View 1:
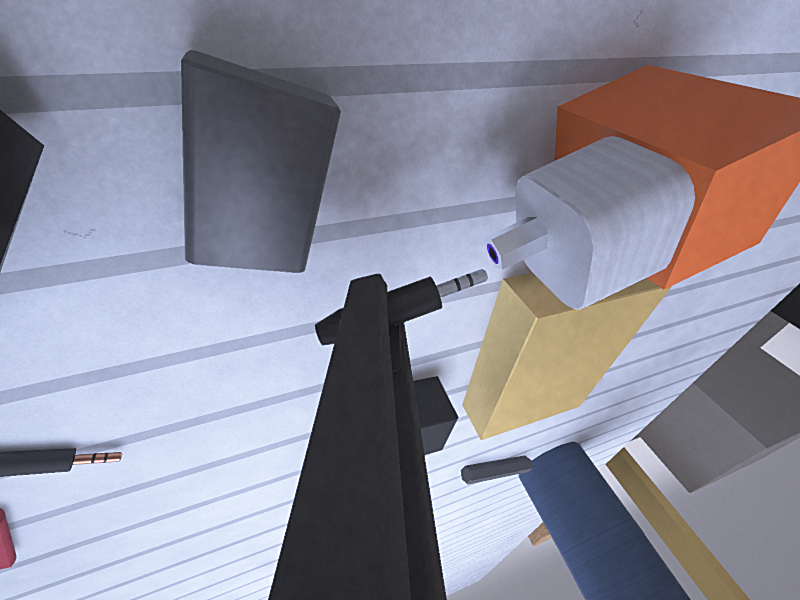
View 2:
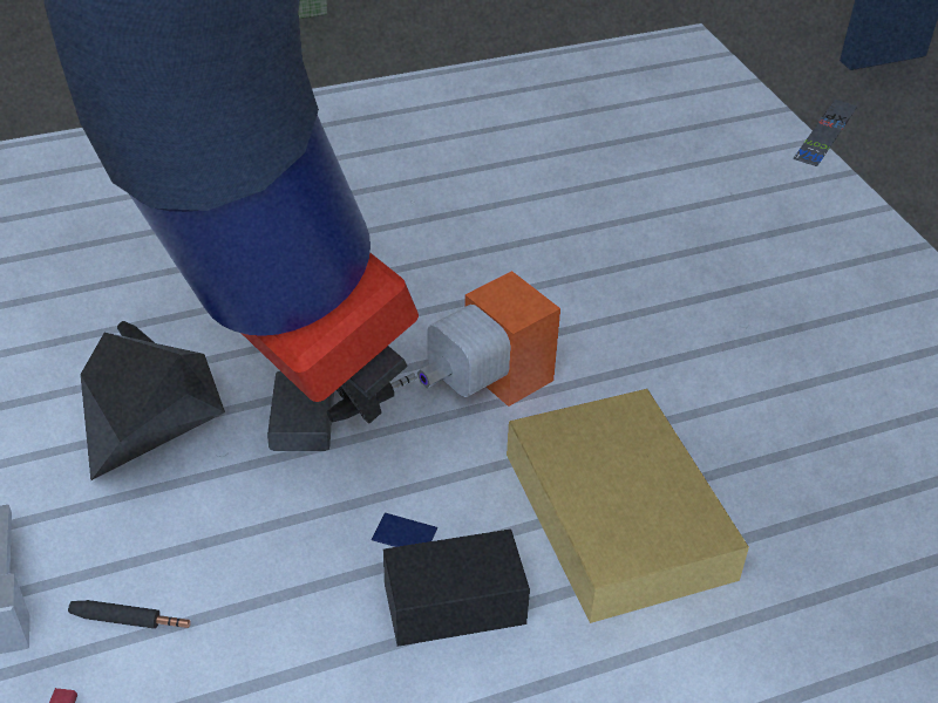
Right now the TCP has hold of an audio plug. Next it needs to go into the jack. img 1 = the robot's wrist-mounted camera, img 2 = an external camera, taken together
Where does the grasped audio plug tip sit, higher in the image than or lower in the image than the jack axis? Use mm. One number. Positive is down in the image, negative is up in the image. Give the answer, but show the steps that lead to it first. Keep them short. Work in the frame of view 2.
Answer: Leading end at (415, 375), jack at (423, 378)
Gap along the axis ≈ 5.1 mm
Pushed straight in, it lands at (423, 371)
Its miss has a component of 6.6 px up in the image
Scale that way ≈ 2.12 px/mm
Offset = 6.6 / 2.12 = 3.1 mm
=> -3.1
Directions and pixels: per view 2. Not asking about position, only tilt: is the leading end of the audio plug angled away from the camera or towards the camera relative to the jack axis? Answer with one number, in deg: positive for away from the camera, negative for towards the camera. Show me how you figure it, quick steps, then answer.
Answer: If it were straight, the audio plug would be seen about 64° from end-on
It's seen about 70° from end-on
Its rear end leans 70 - 64 = 6° away from the camera, so its leading end points towards the camera
=> -6
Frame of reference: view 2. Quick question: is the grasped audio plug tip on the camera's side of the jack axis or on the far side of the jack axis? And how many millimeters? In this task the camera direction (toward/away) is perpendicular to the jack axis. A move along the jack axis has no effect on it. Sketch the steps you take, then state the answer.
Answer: View 2: leading end at (415, 375), jack at (423, 378)
View 1: leading end at (485, 274), jack at (492, 253)
Let g be the gap along the axis, d the offset away from view 2's camera, and s the offset downward in view 2
s ≈ -3.1 mm
In view 2 it looks 2.7 mm out along the axis: 0.9 g + 0.44 d = 2.7
In view 1 it looks 4.1 mm across the axis (down is positive): -1.0 d + 0.07 s = 4.1
Solving: g = 5.1 mm, d = -4.3 mm
=> 4.3 mm to the camera's side
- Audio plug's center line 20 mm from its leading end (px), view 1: (414, 300)
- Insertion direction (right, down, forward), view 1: [0.90, -0.43, 0.03]
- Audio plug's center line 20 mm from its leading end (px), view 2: (378, 393)
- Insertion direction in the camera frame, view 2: [0.78, -0.41, 0.48]
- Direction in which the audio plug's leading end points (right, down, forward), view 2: [0.83, -0.40, 0.39]
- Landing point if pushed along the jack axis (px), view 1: (503, 266)
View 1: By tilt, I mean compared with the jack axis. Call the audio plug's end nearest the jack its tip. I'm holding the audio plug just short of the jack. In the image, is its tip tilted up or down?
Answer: Down
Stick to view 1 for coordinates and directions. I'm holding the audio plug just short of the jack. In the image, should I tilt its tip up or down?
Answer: Up
